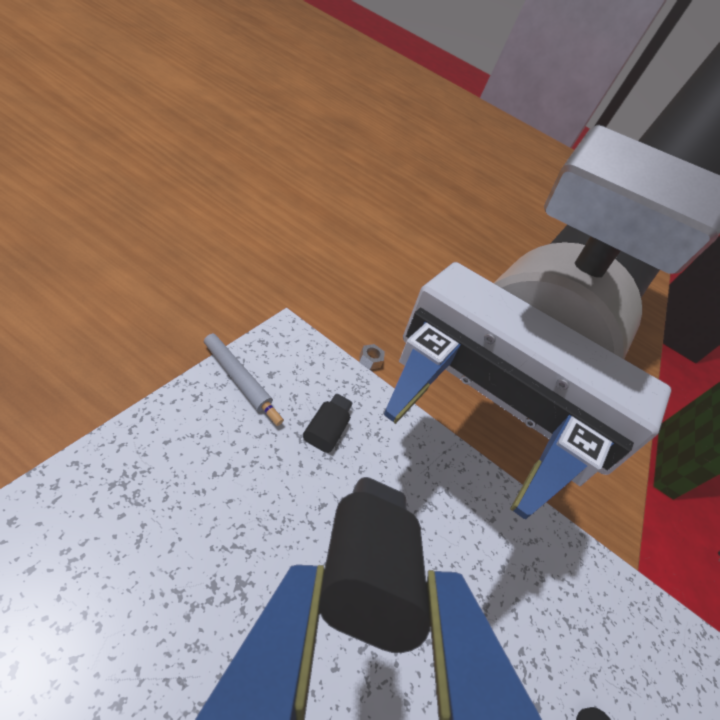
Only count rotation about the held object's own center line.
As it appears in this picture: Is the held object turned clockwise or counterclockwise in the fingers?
Clockwise
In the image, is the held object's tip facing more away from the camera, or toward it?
Away
